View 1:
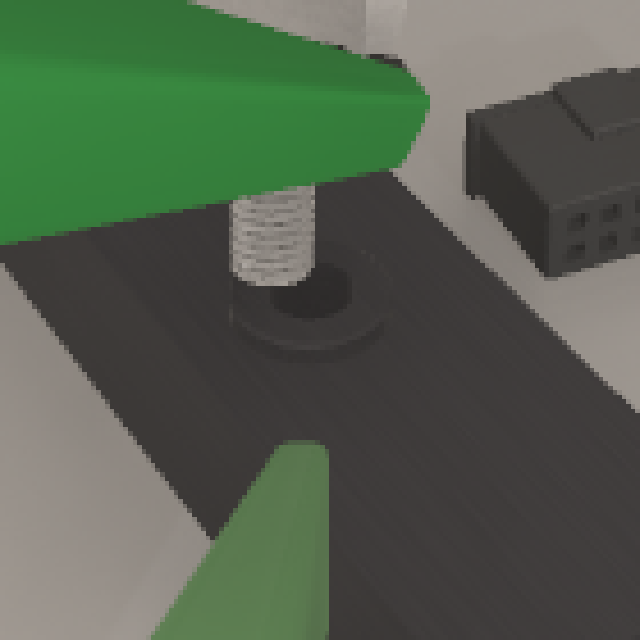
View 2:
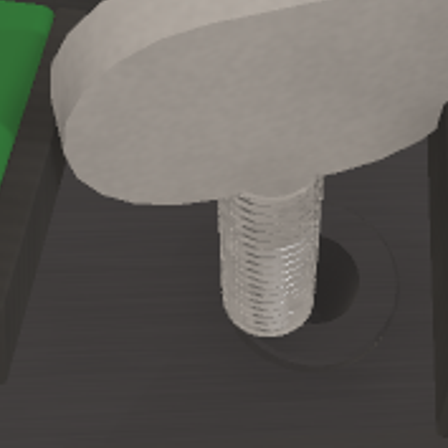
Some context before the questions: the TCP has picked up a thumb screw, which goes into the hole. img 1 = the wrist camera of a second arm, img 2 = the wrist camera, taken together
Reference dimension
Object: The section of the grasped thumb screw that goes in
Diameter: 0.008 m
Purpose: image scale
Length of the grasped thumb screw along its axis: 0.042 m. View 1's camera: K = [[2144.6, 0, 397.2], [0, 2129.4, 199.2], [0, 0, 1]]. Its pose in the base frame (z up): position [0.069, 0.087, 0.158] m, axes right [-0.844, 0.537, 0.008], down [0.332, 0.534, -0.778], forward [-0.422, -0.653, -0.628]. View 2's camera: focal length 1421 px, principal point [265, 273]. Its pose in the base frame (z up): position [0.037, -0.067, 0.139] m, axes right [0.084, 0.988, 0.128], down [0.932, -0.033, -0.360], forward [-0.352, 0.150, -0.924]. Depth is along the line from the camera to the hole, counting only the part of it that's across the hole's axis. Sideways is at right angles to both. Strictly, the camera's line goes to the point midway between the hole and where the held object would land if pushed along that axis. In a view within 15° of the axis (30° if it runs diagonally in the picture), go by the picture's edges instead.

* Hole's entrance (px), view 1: [310, 289]
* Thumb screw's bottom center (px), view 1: [271, 266]
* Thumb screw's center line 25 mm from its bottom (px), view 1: [276, 27]
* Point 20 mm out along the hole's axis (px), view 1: [306, 119]
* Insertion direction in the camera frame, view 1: [-0.01, 0.78, 0.63]
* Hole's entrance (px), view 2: [312, 278]
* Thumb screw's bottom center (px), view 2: [268, 297]
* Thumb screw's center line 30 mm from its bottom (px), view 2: [272, 95]
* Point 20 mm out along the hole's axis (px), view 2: [356, 181]
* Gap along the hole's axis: 1 mm
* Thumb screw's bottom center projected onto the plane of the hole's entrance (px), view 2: [267, 299]
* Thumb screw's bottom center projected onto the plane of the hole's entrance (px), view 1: [271, 272]
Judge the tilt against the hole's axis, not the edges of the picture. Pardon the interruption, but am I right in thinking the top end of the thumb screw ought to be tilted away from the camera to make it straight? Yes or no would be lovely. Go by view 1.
No
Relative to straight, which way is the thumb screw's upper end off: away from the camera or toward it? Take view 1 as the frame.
Its upper end is off away from the camera.
